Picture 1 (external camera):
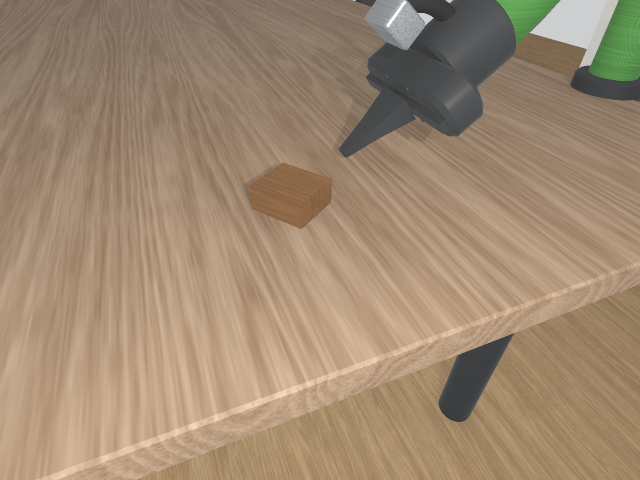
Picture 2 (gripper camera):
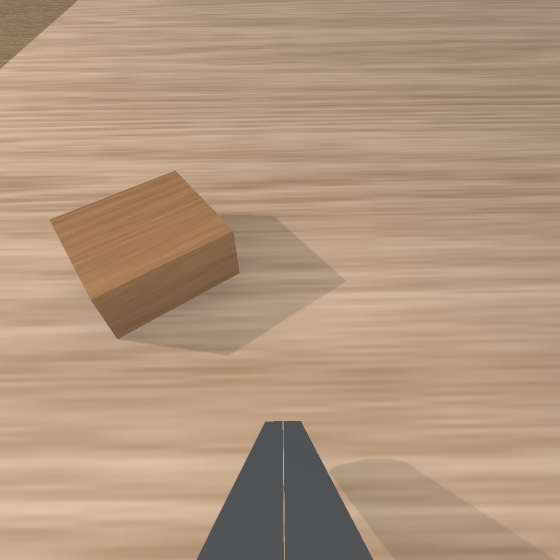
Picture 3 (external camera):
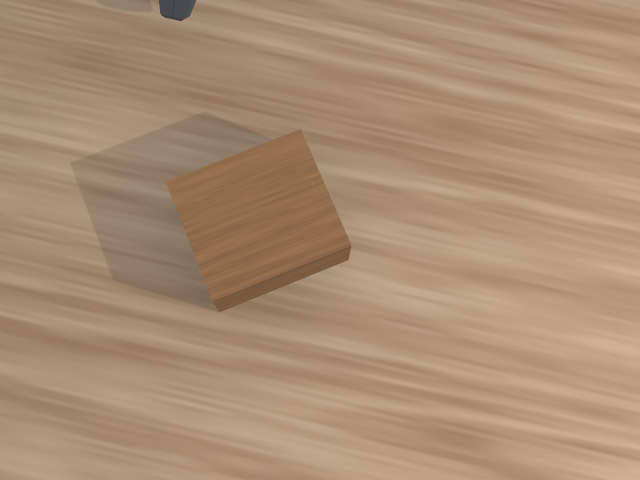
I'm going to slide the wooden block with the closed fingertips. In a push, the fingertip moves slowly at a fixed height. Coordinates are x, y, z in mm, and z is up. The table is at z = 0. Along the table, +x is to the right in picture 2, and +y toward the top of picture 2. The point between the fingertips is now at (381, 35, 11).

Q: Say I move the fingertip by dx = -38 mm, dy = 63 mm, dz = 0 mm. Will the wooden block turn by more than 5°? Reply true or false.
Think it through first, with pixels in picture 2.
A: The push goes from (283, 432) to (176, 248).
In picture 2, it goes mostly up.
The center of mass is at (148, 247).
The push's line passes right of the center of mass.
Pushing up, right of the center of mass, turns it counterclockwise.
Answer: true
